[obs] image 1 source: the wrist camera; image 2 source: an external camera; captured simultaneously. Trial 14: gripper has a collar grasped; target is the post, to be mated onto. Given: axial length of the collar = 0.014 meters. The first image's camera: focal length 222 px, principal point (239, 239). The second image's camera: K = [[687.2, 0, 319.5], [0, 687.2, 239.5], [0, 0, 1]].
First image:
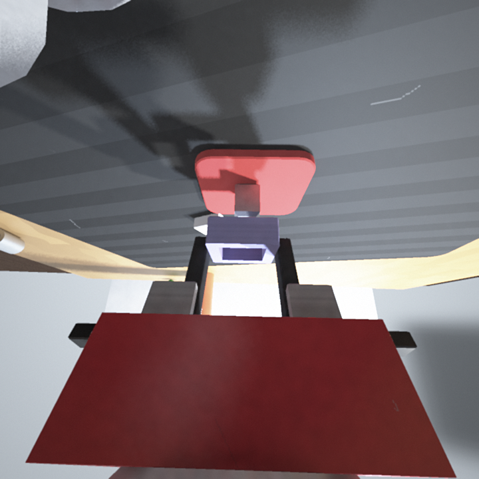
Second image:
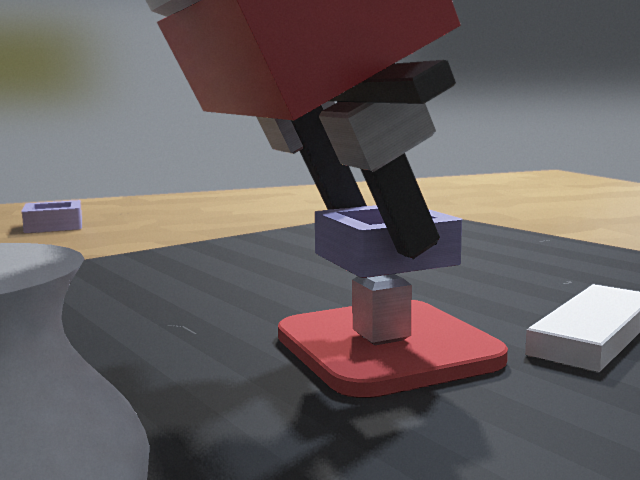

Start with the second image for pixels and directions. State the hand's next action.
It's lined up and straight, so slide it straight on.
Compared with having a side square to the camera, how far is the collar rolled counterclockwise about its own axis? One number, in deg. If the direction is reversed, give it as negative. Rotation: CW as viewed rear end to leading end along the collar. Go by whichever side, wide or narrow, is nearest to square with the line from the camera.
+29
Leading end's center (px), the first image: (242, 230)
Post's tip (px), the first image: (246, 220)
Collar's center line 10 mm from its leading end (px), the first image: (242, 247)
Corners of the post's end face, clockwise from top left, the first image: (237, 216), (256, 216), (255, 224), (238, 223)
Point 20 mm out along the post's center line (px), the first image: (246, 254)
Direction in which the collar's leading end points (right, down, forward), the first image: [0.02, -0.94, 0.35]
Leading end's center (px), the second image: (385, 258)
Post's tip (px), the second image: (381, 276)
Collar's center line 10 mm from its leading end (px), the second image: (385, 227)
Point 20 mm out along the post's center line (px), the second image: (381, 215)
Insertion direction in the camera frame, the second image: [0.02, 0.98, 0.21]
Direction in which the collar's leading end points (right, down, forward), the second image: [0.01, 0.98, 0.22]
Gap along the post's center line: 6.2 mm
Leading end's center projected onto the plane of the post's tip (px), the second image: (385, 277)
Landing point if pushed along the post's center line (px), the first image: (243, 220)
